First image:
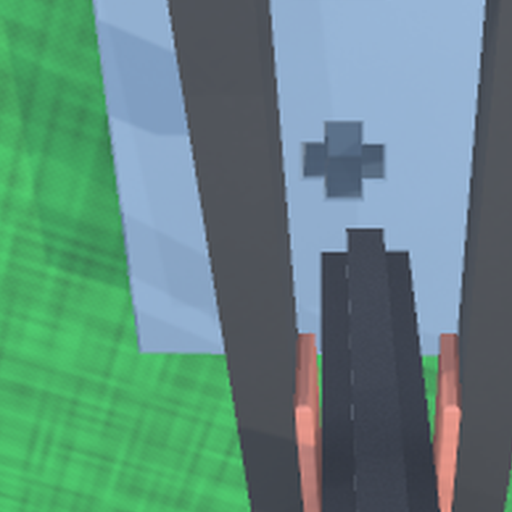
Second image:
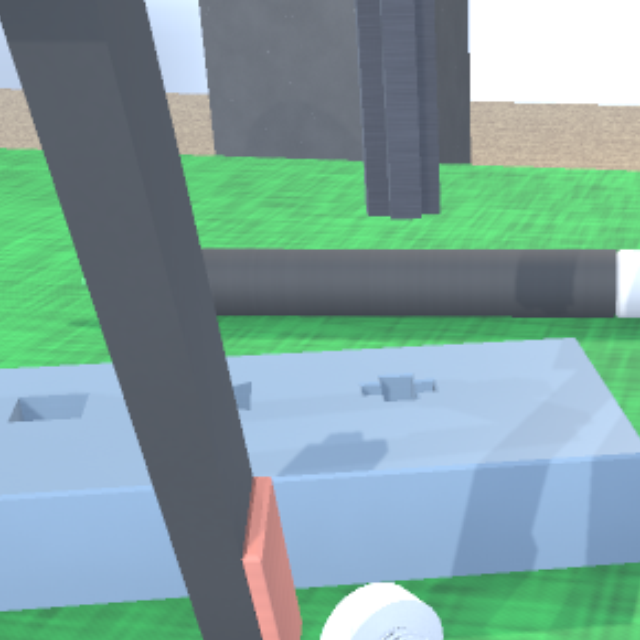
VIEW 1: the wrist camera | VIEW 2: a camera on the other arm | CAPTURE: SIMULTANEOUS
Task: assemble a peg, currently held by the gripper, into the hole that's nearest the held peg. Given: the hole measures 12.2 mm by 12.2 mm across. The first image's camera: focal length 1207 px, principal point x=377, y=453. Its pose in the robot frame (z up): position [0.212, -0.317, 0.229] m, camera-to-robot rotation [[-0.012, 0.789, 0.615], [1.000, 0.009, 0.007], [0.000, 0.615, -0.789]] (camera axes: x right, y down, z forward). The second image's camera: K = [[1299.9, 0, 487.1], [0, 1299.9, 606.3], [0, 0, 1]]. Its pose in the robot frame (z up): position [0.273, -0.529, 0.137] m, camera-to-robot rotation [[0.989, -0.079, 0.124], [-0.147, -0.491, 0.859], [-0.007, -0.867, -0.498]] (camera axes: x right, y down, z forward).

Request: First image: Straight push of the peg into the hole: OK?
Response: No. Swing the peg's tail end 2° left, pivoting on its tip. Move the peg 0.36 cm left and 0.21 cm to the near side. Then guide it straight in.
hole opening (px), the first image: x=343, y=162
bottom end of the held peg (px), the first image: x=365, y=267
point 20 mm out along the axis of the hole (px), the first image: x=339, y=223
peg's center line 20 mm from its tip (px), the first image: x=370, y=349
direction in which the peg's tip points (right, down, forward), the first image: [-0.04, -0.61, 0.79]
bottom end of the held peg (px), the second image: x=403, y=212
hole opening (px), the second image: x=398, y=387
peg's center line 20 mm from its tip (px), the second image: x=397, y=77
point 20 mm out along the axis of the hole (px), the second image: x=393, y=268
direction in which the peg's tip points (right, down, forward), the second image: [0.01, 0.89, 0.46]
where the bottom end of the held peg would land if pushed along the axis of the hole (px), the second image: x=409, y=379
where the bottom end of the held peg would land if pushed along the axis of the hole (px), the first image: x=366, y=176
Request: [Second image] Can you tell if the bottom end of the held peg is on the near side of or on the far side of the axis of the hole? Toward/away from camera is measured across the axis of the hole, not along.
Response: far side
